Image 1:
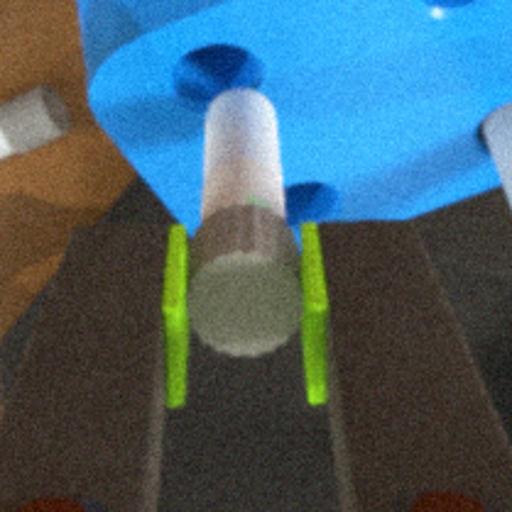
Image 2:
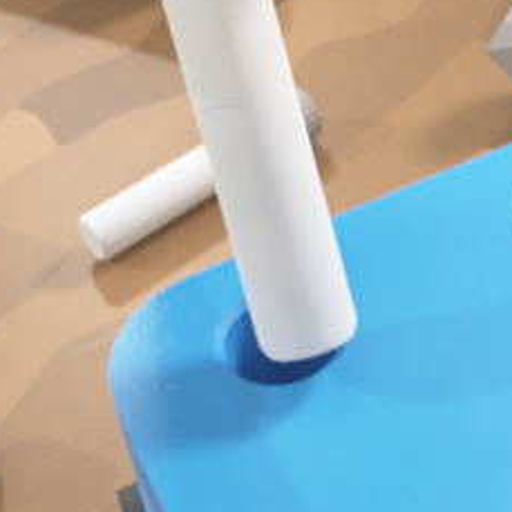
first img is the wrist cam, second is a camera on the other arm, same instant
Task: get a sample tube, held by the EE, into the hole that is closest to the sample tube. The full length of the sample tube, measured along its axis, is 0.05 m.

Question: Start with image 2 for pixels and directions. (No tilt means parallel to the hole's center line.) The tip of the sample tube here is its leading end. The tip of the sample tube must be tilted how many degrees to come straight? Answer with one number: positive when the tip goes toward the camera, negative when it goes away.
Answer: -29.8°
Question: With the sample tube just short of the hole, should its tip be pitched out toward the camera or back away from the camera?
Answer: Back away from the camera
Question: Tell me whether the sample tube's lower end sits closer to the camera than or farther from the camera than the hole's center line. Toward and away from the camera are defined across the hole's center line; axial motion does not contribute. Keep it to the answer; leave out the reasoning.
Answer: closer
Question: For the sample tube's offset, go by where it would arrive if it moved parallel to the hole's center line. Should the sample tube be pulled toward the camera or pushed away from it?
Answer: pushed
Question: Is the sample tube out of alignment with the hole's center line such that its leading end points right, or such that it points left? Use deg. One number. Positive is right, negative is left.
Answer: 5.8
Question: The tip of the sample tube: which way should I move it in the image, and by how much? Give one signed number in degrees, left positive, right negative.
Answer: 5.8°
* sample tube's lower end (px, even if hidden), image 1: [241, 118]
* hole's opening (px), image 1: [214, 78]
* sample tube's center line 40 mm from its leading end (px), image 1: [243, 256]
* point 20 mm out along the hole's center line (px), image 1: [239, 201]
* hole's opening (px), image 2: [281, 333]
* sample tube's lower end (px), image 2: [310, 341]
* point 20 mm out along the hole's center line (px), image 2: [252, 172]
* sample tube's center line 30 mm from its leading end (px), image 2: [222, 19]
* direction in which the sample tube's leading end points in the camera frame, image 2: [0.24, 0.96, 0.14]
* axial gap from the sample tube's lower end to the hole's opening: 3.3 mm
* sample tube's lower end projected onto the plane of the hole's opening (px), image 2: [314, 366]
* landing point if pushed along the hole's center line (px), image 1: [236, 99]
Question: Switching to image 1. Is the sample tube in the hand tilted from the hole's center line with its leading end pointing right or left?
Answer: right
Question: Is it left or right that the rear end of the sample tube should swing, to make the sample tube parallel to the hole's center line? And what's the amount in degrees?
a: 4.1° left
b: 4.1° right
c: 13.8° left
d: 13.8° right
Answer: b
